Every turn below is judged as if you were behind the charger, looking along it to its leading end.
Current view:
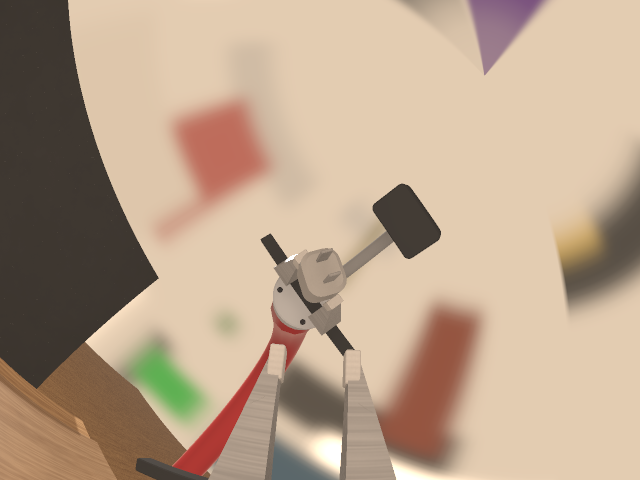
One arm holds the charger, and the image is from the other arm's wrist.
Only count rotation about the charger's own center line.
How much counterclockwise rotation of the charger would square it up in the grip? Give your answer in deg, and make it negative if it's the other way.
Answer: -18

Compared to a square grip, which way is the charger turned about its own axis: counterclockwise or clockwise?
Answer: counterclockwise
